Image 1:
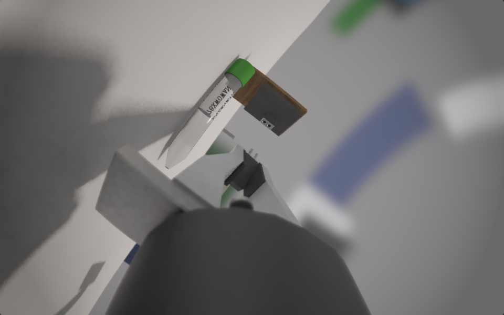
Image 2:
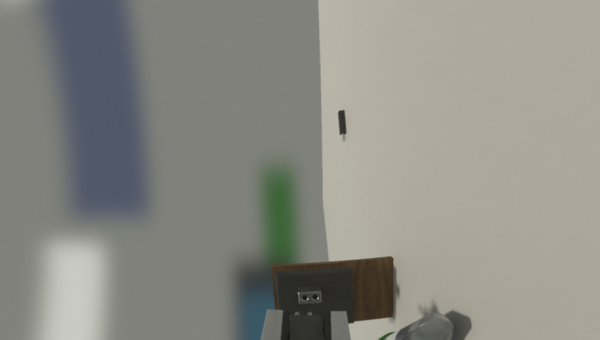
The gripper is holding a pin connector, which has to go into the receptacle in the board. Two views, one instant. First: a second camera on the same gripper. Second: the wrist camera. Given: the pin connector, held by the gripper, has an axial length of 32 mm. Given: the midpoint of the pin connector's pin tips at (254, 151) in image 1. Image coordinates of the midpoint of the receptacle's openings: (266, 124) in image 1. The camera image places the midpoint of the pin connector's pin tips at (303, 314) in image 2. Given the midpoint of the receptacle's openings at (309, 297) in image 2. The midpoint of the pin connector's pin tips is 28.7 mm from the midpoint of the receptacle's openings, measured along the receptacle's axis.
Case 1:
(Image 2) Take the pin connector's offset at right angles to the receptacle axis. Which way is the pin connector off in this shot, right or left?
It's off to the left.
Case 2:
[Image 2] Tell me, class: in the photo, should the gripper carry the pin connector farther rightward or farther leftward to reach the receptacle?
It should carry it farther rightward.
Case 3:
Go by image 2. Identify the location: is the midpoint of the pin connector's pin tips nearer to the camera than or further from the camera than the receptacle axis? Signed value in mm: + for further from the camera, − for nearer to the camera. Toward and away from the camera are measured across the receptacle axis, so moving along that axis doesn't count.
-3.6
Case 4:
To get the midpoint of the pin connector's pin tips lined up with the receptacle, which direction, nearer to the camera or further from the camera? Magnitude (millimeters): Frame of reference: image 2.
3.6 mm further
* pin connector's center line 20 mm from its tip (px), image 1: (242, 171)
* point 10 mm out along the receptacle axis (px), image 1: (262, 131)
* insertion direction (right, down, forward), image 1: [0.37, -0.69, 0.63]
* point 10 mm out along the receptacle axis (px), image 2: (310, 305)
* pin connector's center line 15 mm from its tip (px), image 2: (305, 329)
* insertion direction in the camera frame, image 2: [0.02, 0.04, 1.00]
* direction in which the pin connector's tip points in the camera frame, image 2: [-0.03, 0.04, 1.00]
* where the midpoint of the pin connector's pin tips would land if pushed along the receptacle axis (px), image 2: (304, 291)
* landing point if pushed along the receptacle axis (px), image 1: (266, 128)
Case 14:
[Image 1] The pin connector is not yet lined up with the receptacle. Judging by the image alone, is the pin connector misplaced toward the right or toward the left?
Toward the right
